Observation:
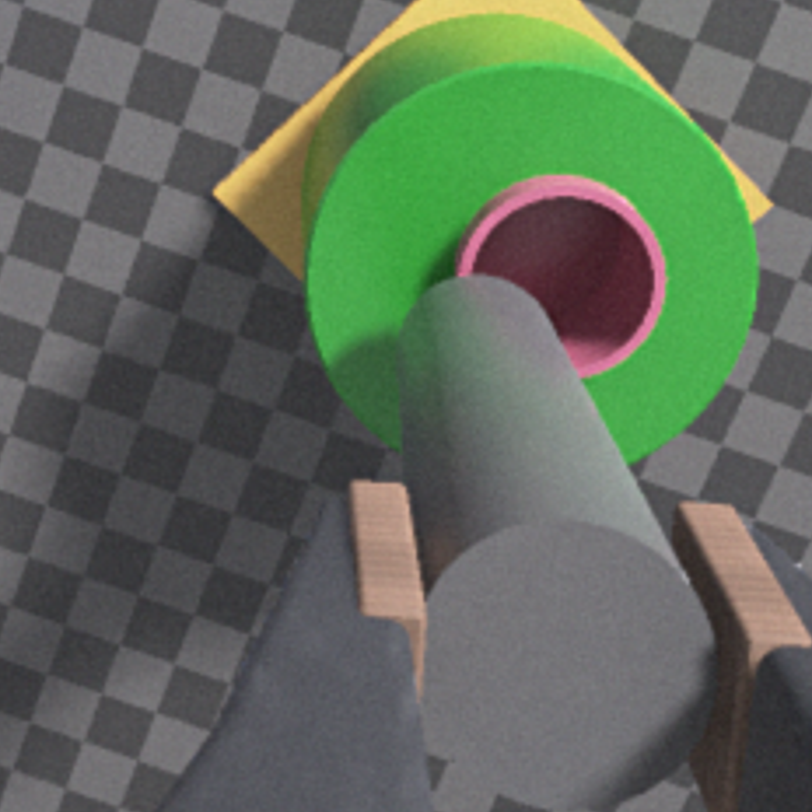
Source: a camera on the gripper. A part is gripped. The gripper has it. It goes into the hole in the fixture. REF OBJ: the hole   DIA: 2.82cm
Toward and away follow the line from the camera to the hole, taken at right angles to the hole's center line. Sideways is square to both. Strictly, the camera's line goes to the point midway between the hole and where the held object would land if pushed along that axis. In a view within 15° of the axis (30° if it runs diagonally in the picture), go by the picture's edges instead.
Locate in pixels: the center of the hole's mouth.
[561, 284]
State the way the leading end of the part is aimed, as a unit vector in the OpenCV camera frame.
[0.13, -0.06, 0.99]
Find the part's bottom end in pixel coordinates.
[476, 353]
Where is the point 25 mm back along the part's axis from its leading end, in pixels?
[487, 393]
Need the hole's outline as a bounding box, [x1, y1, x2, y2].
[470, 196, 654, 369]
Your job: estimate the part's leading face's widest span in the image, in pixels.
161 px
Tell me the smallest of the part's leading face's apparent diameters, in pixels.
154 px
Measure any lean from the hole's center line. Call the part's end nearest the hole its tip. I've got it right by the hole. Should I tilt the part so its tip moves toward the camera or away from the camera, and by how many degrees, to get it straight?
Tip toward the camera, 8.9°
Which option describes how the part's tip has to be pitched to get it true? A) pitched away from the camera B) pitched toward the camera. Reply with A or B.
B
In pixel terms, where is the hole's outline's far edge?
[594, 363]
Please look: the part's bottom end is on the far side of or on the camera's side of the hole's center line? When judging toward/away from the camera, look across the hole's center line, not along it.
Far side
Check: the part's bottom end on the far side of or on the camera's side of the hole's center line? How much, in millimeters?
Far side, 3.0 mm
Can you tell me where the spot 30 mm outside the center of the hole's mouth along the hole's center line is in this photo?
[599, 355]
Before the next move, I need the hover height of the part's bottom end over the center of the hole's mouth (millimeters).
6.5 mm
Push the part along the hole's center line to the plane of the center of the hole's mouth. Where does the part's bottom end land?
[471, 337]
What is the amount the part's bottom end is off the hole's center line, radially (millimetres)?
16.3 mm
